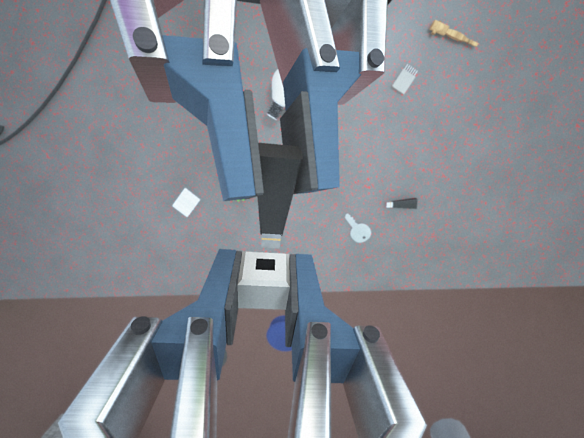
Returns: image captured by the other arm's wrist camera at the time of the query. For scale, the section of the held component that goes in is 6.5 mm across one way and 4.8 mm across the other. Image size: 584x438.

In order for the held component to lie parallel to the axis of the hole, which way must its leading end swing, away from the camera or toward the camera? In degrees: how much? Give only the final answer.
0°

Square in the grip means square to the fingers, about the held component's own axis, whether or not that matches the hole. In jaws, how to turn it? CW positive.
-17°

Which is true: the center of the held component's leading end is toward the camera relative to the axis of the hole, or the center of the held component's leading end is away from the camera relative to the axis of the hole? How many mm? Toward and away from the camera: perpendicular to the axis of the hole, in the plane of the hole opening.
away, 4 mm

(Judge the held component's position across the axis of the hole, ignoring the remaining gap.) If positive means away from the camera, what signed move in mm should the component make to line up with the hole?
-4 mm
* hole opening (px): (265,264)
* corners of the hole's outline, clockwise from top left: (256,258), (275,259), (274,270), (255,269)
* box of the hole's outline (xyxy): [255, 258, 275, 270]
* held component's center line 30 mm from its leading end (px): (276,171)
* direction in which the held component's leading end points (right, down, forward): [-0.11, 0.76, 0.64]
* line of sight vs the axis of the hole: 40°
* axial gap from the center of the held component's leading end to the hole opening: 7 mm
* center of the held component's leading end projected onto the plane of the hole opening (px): (269,256)
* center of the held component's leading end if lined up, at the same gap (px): (266,251)
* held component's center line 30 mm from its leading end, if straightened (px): (276,171)
